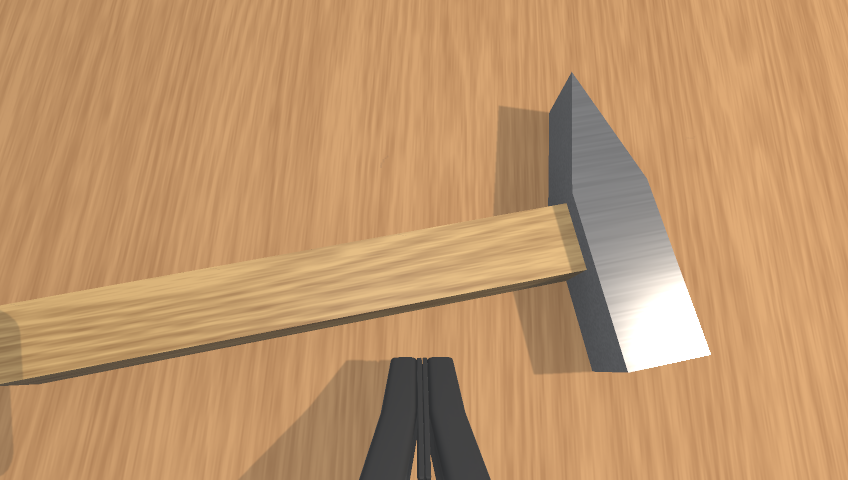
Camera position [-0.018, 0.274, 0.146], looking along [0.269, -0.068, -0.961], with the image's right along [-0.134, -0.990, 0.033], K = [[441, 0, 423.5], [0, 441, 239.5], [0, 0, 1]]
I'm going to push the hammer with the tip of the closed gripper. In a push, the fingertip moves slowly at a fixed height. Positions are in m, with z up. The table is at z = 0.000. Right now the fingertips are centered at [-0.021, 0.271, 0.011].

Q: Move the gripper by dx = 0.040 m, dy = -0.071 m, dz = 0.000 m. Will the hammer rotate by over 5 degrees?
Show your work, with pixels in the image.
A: The push goes from [421, 374] to [621, 218].
In the image, it goes mostly right.
The center of mass is at [575, 249].
The push's line passes through the center of mass.
Pushing right, through the center of mass, slides it with almost no turn.
Answer: No

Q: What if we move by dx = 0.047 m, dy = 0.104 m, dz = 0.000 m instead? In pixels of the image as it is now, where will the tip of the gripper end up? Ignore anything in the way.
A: [63, 264]

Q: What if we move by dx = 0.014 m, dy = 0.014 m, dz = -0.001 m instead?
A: [368, 334]

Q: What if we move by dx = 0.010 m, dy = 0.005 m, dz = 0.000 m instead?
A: [401, 343]
